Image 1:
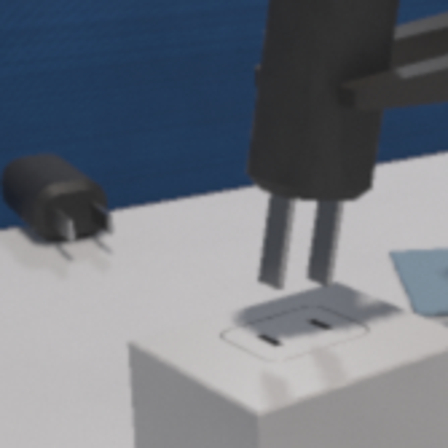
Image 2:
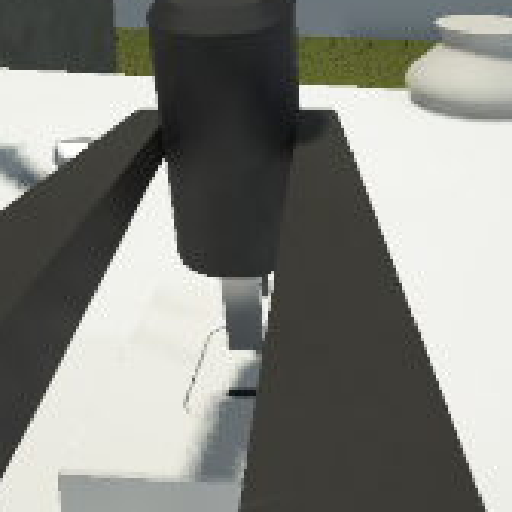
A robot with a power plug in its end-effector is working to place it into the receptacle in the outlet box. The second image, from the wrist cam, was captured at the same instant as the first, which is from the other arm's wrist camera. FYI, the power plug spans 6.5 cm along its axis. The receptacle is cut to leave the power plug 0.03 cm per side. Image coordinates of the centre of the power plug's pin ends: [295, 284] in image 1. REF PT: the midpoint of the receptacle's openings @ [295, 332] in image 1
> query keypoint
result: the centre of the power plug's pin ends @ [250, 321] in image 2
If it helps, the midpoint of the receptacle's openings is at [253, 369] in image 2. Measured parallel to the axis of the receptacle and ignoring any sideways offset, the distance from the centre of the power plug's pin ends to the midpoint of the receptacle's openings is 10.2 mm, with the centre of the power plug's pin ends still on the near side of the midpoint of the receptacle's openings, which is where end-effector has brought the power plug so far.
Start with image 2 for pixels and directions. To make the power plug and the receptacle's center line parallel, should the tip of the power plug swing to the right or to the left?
left
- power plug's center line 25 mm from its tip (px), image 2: [241, 208]

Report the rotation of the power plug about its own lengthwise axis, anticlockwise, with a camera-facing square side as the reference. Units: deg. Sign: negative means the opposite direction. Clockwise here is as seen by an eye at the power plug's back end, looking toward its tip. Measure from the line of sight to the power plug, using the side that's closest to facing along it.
-9
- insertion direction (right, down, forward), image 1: [0.01, 0.96, 0.28]
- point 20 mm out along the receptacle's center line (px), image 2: [250, 271]
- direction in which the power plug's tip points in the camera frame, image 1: [-0.15, 0.98, 0.15]

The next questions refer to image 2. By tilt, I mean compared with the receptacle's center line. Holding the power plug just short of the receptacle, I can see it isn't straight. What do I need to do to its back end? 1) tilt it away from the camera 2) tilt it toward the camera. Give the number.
1

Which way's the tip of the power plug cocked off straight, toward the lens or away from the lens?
Away
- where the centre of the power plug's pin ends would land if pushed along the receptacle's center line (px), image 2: [251, 369]

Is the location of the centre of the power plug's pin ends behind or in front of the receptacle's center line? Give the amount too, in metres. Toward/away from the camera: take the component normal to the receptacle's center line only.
0.0001 m in front
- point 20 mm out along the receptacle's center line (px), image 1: [292, 237]
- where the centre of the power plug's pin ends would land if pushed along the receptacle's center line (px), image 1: [296, 332]
